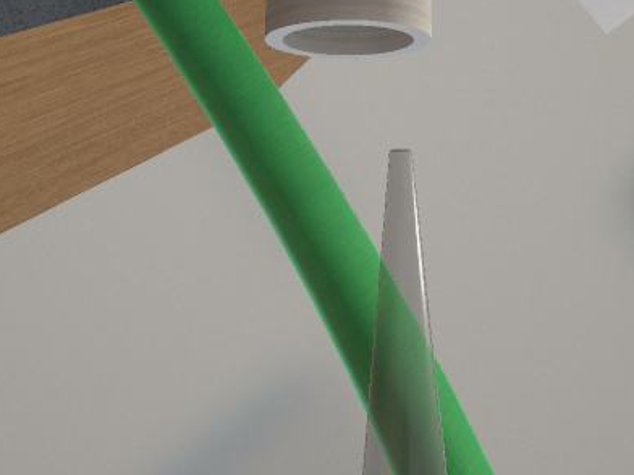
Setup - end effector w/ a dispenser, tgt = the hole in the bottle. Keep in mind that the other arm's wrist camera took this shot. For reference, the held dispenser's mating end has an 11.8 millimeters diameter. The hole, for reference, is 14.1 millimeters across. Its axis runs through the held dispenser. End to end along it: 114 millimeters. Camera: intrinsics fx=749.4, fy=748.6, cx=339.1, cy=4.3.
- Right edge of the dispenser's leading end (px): (411,150)
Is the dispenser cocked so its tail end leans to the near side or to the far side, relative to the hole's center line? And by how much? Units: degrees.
1° to the far side
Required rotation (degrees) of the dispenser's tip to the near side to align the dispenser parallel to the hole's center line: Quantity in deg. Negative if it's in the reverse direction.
-1
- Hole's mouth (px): (348,41)
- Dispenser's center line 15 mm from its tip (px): (402,302)
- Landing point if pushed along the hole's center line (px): (398,45)
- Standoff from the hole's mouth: 11.4 mm
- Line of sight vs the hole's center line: 77°
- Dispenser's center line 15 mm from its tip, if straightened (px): (403,302)
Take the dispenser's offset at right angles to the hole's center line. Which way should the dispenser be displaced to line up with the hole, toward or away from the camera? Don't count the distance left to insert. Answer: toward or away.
toward
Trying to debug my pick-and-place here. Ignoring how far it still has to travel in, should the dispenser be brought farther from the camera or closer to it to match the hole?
Closer
